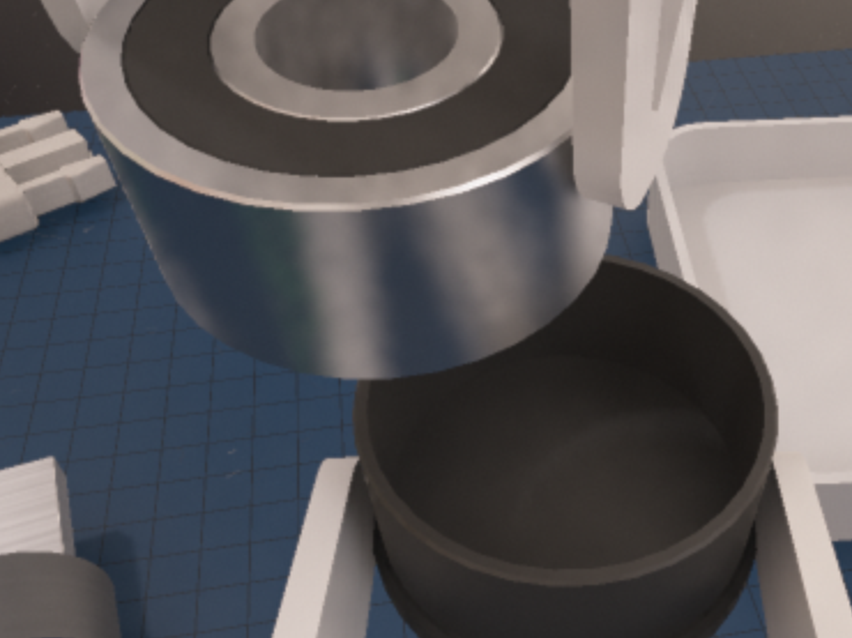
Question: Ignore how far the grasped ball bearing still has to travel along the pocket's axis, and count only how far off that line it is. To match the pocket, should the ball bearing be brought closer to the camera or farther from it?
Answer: Closer
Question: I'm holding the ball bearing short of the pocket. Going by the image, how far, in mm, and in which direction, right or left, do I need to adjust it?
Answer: 16 mm, right
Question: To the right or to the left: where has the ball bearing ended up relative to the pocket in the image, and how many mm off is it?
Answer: To the left, 16 mm
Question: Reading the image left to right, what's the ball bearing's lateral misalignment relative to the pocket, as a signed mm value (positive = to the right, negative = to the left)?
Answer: -16 mm
